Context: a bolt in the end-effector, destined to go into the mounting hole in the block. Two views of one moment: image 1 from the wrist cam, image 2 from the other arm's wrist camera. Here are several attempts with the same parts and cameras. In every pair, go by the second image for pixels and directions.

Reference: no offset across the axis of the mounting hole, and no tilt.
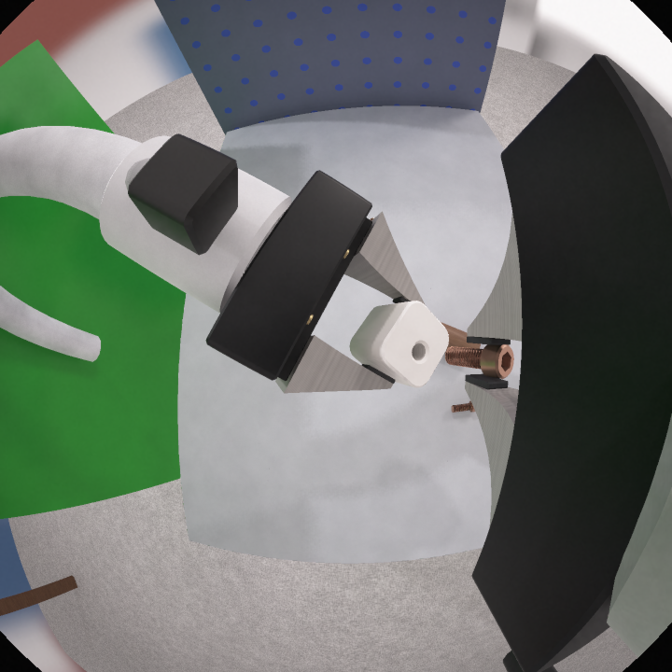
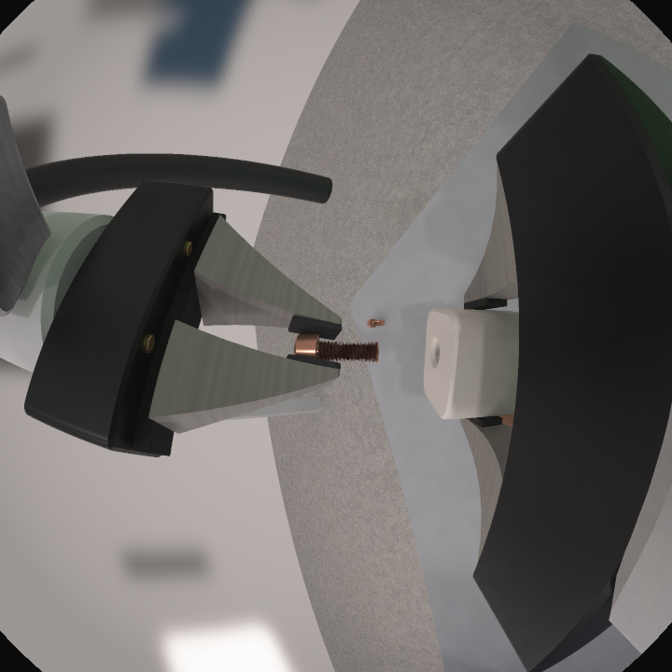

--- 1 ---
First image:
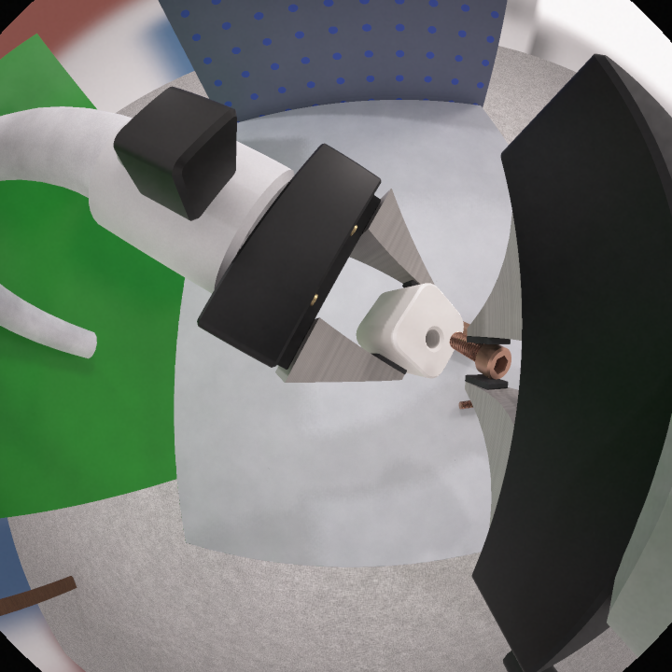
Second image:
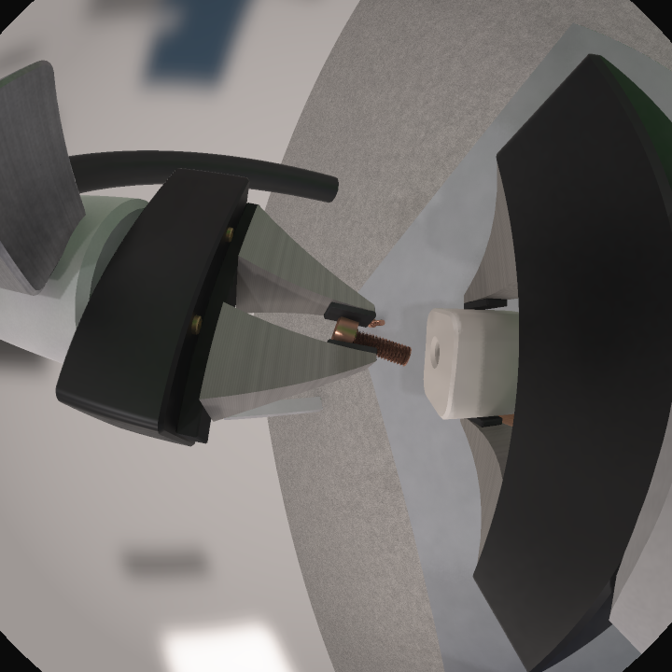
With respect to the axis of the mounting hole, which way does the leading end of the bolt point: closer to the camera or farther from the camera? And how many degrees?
Farther, 3°

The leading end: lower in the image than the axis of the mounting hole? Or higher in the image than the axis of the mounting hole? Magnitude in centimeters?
Lower, 0.2 cm

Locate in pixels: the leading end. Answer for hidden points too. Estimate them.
[407, 356]

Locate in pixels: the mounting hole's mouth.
[434, 352]

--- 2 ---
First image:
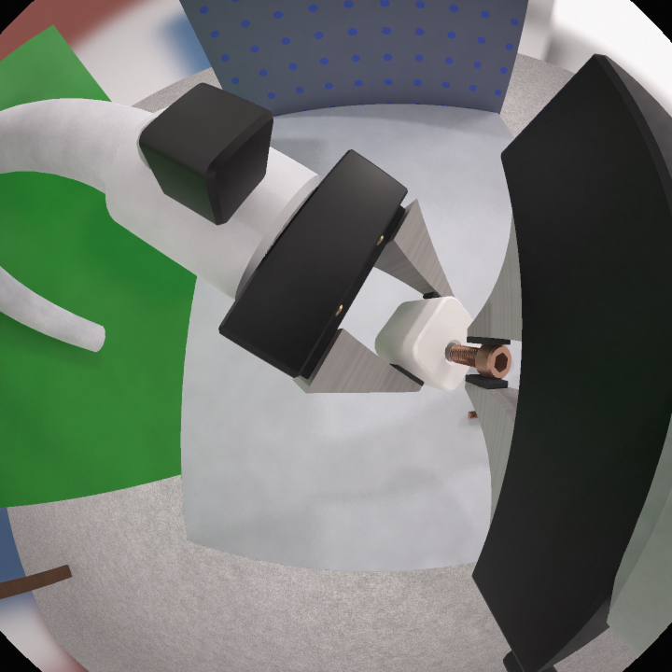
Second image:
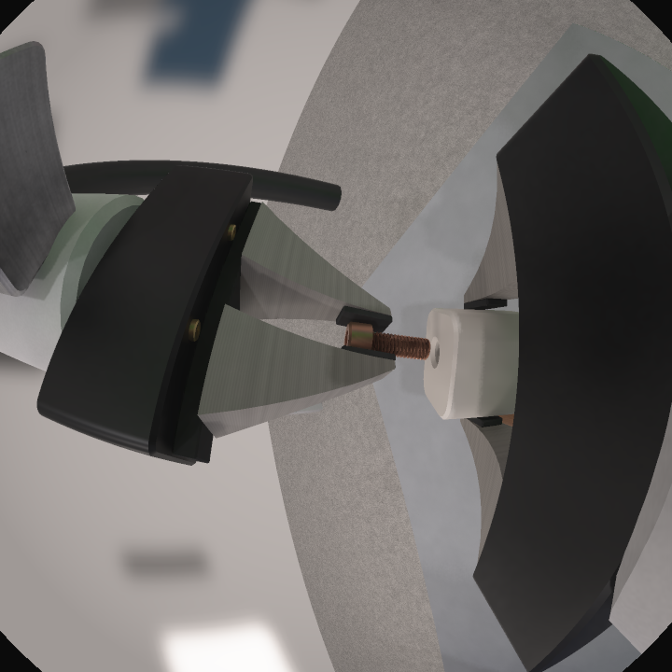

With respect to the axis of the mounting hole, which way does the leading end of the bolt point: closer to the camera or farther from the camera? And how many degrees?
Farther, 9°

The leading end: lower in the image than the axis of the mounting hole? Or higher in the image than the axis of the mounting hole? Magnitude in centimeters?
Higher, 0.1 cm

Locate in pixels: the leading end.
[426, 349]

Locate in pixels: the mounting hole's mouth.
[434, 352]
